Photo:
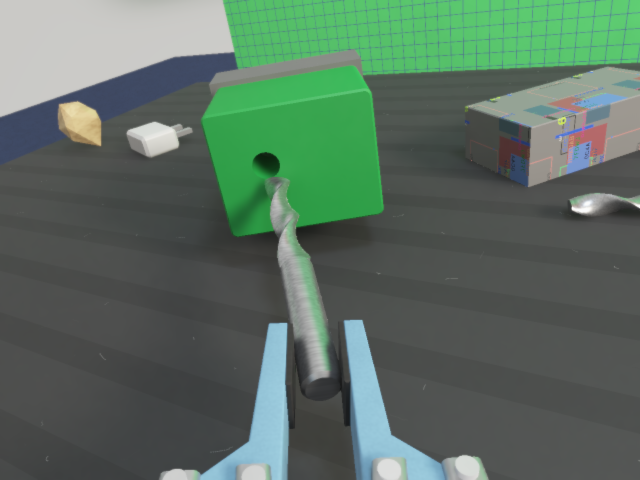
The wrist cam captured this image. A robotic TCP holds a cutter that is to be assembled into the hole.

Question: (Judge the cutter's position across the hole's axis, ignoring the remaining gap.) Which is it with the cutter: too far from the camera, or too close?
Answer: Too far from the camera, 7 mm.
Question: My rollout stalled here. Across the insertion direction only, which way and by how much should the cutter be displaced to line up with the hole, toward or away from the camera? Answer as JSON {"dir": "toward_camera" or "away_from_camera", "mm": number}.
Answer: {"dir": "toward_camera", "mm": 7}
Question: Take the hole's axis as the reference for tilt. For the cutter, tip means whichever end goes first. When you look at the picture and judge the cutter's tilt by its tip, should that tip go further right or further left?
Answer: The tip should go further right.
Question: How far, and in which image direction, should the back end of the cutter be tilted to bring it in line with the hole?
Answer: 7.5° to the left
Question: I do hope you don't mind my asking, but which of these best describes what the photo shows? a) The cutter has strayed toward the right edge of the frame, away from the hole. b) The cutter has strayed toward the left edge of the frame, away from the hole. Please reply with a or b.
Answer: a
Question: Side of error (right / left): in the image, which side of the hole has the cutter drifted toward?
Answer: Right
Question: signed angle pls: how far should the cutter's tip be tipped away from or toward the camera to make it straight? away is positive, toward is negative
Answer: +4.1°
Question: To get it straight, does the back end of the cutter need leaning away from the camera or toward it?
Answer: Toward the camera
